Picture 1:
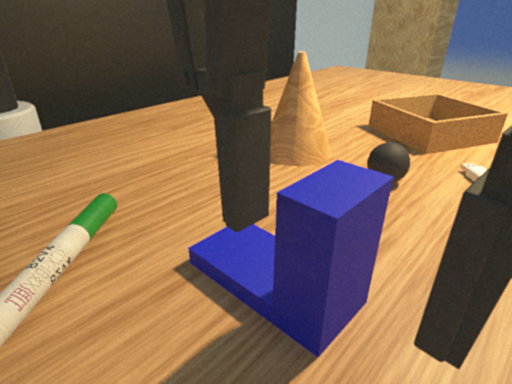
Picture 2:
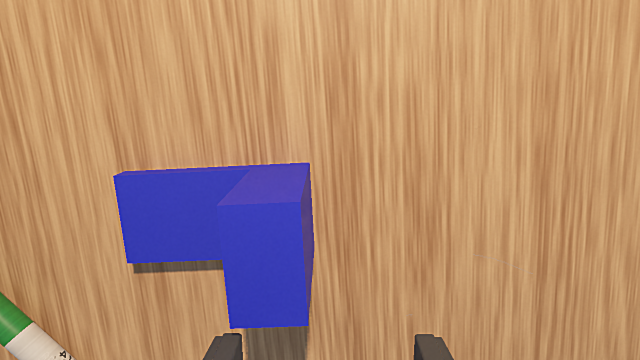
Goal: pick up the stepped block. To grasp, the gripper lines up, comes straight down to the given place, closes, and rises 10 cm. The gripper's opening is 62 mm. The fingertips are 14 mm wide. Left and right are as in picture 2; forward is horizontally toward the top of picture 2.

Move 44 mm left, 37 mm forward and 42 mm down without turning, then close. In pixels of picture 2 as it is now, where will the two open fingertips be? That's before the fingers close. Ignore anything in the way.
[160, 220] and [299, 220]

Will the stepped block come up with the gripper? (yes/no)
no

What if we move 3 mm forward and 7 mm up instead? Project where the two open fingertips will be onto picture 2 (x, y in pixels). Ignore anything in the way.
[238, 358] and [417, 359]

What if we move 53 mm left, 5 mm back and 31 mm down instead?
[137, 318] and [276, 318]

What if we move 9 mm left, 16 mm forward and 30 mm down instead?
[234, 276] and [379, 277]

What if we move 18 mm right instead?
[292, 353] and [463, 354]

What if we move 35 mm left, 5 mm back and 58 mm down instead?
[195, 290] and [318, 291]

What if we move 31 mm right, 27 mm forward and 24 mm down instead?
[327, 258] and [481, 258]

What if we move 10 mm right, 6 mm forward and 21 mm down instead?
[276, 308] and [428, 308]
